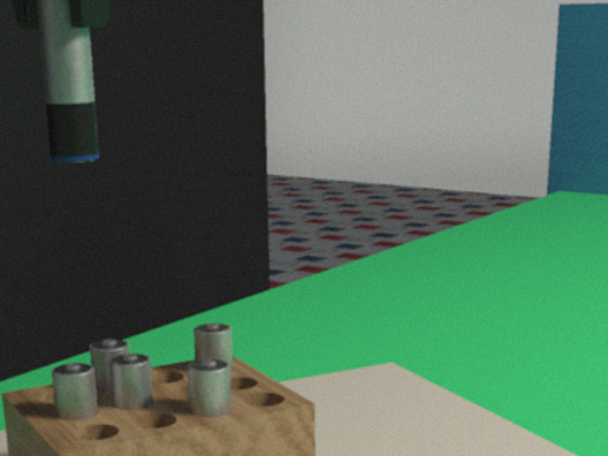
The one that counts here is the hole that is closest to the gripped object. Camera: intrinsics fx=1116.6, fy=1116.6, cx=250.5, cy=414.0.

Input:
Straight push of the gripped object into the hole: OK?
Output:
Yes. It's lined up and straight, so slide it straight in.
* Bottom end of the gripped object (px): (74,159)
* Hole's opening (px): (96,432)
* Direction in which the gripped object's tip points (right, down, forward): [0.03, 0.94, 0.34]
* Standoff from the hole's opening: 87.6 mm
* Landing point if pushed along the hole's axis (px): (96,432)
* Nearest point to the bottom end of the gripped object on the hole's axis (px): (74,159)
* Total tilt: 0°
